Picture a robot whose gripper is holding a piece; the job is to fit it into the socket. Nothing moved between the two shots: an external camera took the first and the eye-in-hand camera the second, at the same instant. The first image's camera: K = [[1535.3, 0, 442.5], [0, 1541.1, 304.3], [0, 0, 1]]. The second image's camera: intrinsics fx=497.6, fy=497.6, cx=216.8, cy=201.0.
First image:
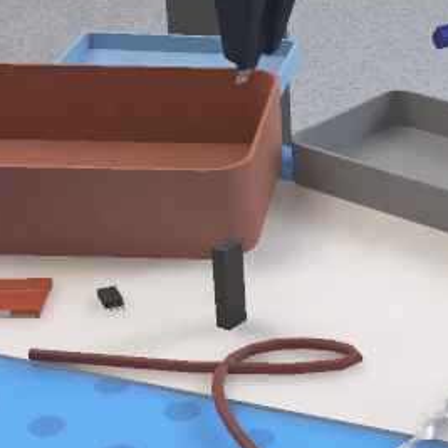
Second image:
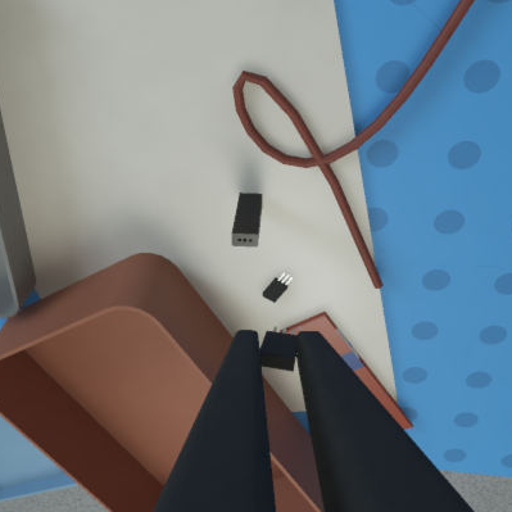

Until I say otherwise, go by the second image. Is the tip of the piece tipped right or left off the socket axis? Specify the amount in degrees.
7° right
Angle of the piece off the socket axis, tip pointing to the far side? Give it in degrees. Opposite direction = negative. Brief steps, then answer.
If it were straight, the piece would be seen about 44° from end-on
It's seen about 22° from end-on
Its rear end leans 44 - 22 = 22° to the near side, so its tip points to the far side
Final answer: 22
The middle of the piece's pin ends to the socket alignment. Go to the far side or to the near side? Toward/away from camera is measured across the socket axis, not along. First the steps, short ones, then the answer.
The second image: tip at (284, 329), socket at (244, 240)
The first image: tip at (240, 82), socket at (226, 244)
Let g be the gap along the axis, d the offset away from the second image's camera, and s the offset to the right in the second image
s ≈ 16.7 mm
In the second image it looks 22.9 mm out along the axis: 0.57 g + 0.82 d - 0.05 s = 22.9
In the first image it looks 62.2 mm out along the axis: 0.9 g + 0.31 d - 0.31 s = 62.2
Solving: g = 85.3 mm, d = -30.4 mm
Final answer: Far side
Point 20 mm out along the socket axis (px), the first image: (223, 202)
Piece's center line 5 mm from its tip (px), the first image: (244, 71)
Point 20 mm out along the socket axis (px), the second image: (240, 266)
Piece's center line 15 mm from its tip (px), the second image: (278, 351)
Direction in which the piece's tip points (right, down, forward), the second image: [0.23, -0.13, 0.96]
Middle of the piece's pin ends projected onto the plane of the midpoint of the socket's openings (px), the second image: (287, 186)
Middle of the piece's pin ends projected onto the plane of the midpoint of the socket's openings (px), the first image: (251, 278)
